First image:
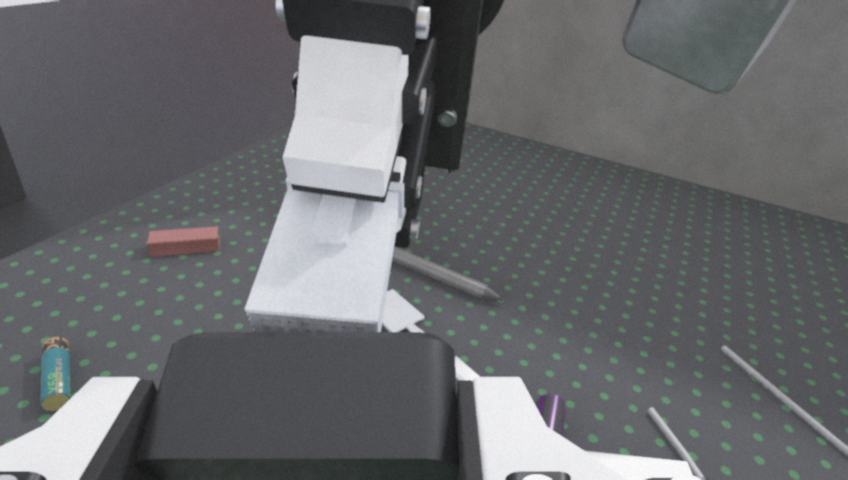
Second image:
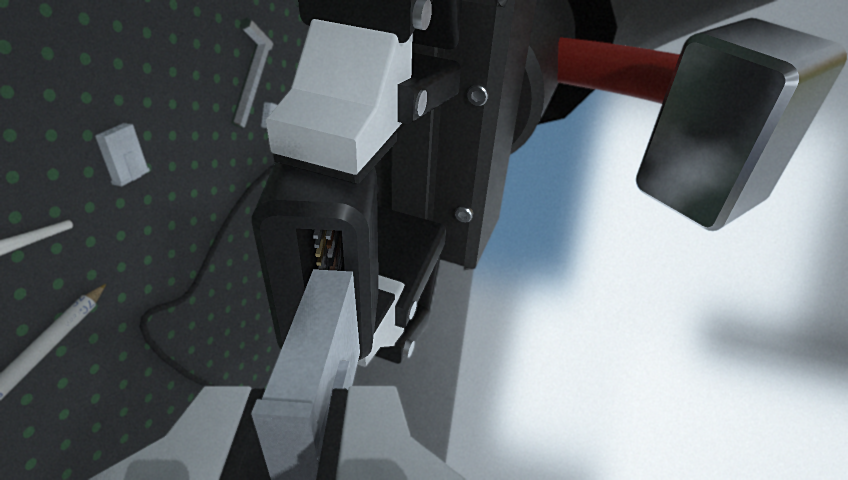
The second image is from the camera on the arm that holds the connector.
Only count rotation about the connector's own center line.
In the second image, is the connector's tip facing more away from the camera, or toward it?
away
